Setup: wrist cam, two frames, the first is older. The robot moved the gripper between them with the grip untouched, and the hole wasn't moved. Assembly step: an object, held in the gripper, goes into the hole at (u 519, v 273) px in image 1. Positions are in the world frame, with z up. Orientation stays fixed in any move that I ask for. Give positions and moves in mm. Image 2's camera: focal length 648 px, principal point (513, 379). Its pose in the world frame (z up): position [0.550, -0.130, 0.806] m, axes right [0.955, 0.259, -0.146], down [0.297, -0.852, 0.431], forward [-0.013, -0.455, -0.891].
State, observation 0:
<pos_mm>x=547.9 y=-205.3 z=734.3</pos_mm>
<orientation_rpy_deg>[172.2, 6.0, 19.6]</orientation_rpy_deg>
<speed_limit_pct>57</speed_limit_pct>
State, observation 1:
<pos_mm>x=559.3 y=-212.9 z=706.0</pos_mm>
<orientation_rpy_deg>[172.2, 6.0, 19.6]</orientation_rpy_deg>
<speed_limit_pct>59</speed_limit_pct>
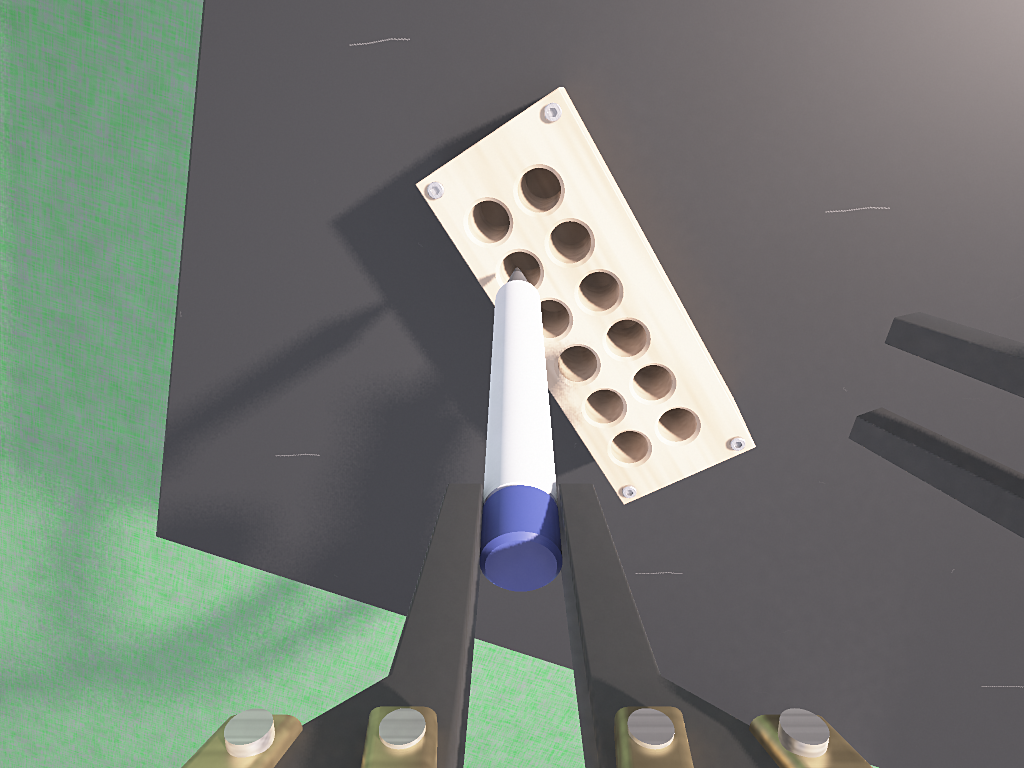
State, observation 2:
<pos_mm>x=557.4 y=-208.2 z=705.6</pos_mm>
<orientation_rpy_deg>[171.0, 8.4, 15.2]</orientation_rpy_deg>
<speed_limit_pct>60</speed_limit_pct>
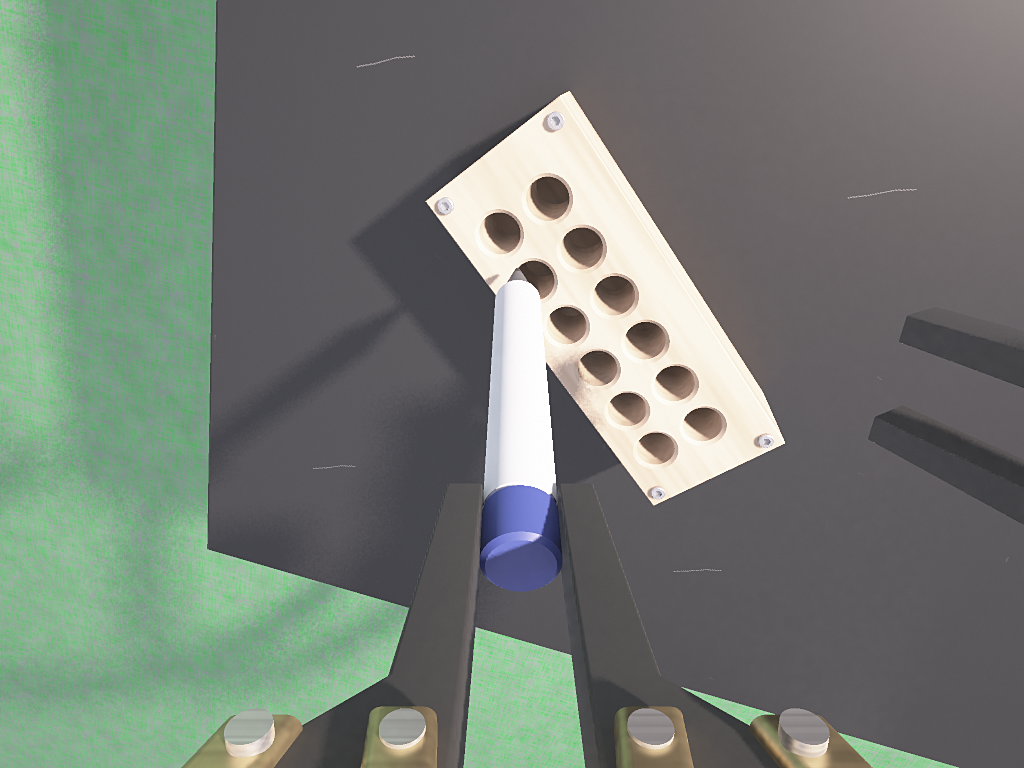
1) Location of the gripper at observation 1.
x=559.3 y=-212.9 z=706.0
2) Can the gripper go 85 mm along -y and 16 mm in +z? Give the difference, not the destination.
x=0.0 y=-85.0 z=16.0
